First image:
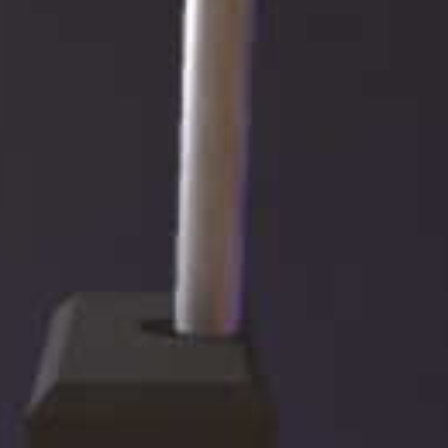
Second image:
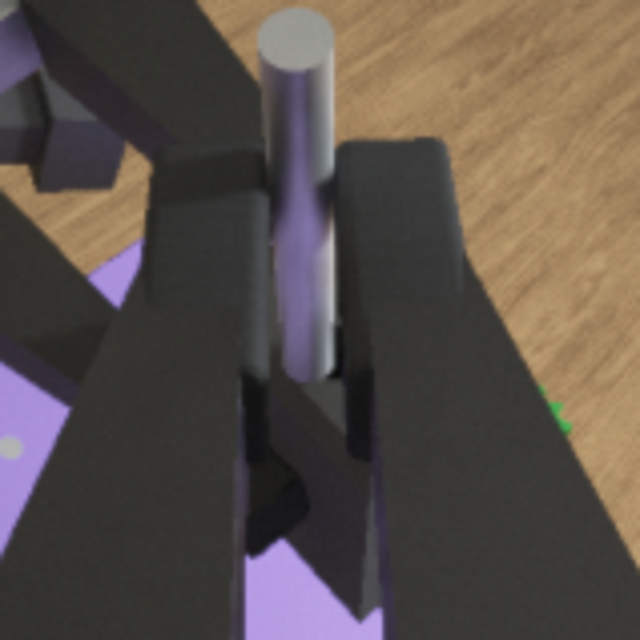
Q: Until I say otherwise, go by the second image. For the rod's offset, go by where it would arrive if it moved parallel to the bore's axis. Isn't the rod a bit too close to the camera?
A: Yes
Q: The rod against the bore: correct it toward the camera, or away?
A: away
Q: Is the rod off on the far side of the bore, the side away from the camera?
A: No
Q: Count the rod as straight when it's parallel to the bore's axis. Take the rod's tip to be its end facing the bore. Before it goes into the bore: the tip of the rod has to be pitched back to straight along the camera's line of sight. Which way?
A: Toward the lens
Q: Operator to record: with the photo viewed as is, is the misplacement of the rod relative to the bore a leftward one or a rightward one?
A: Leftward
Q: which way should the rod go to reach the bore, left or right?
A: right
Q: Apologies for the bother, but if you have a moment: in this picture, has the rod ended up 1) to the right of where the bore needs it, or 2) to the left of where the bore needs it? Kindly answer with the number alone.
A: 2
